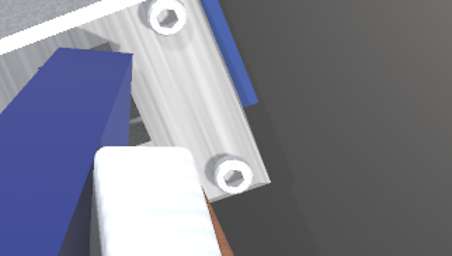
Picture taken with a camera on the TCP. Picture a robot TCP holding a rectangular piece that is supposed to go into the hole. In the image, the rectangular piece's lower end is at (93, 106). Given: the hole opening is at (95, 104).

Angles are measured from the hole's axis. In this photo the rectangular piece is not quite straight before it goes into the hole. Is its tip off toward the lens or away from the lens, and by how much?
Away from the lens, 14°

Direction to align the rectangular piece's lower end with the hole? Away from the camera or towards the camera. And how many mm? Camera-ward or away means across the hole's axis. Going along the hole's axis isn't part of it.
away, 1.1 mm

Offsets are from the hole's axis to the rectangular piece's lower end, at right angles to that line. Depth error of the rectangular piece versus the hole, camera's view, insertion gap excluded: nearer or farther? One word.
nearer

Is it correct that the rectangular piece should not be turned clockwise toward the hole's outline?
Yes
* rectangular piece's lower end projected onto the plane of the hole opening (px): (93, 98)

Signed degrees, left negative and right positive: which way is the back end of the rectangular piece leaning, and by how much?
-6°

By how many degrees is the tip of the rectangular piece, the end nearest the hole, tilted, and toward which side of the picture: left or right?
6° to the right
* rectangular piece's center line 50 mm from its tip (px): (46, 206)
